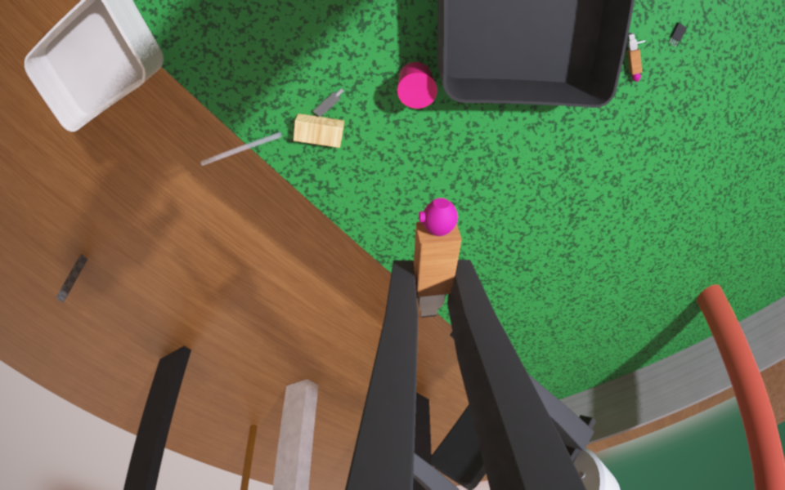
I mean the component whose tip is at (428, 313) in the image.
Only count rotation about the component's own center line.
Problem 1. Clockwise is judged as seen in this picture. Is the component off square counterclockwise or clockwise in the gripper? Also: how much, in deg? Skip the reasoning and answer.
counterclockwise, 7°
